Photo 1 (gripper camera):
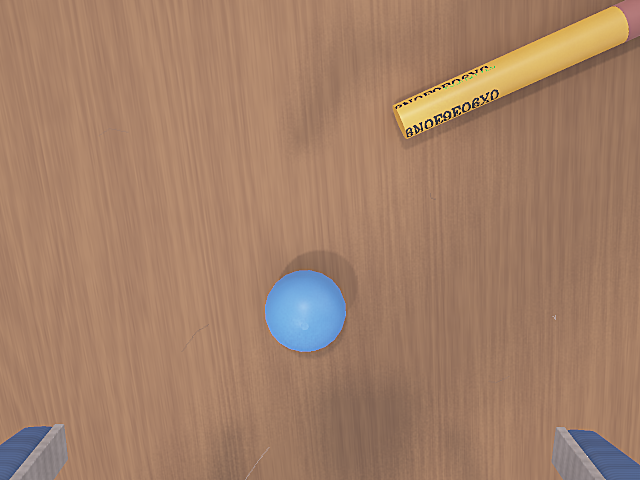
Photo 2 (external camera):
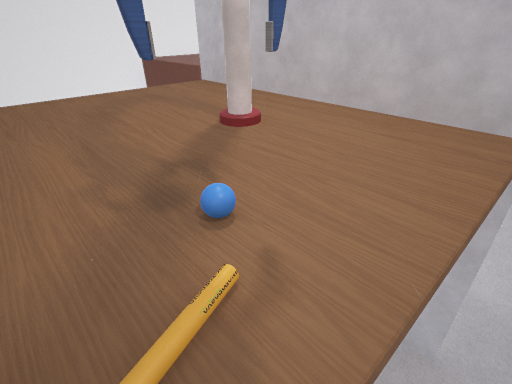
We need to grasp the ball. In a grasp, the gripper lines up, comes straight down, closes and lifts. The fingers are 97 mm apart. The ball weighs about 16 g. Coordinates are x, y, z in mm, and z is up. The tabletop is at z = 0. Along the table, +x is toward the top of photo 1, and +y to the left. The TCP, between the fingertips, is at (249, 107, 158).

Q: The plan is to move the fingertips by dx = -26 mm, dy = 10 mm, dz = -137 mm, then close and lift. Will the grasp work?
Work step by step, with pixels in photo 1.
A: Open fingertips: (184, 312) and (397, 314)
Their height above the table: 21 mm
Way in: clear.
The fingers overlap it by 16 mm from their tips.
Width at the pads: 35 mm
Once gripped, the pads press on it about 10° from head-on.
Weight: about 16 g
Center of mass: (305, 310), 0 mm horizontally from the middle of where it's gripped
The pads can hold that.
Answer: Yes
